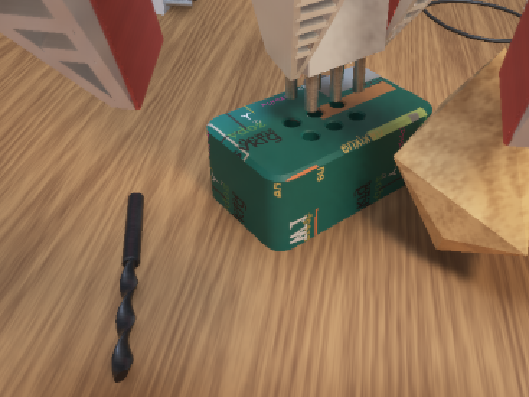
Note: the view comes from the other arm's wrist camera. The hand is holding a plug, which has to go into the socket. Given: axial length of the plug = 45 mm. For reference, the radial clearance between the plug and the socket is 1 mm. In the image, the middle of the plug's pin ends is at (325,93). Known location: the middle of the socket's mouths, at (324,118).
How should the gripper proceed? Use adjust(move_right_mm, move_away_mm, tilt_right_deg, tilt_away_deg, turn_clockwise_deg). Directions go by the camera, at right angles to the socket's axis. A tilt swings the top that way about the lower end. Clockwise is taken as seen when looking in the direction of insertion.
adjust(0.0, -0.1, 0, 0, 0)
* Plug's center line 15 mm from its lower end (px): (326,58)
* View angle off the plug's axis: 61°
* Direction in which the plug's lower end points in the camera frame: [-0.05, 0.84, 0.54]
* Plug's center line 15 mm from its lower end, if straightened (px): (326,58)
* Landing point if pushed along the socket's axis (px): (324,118)
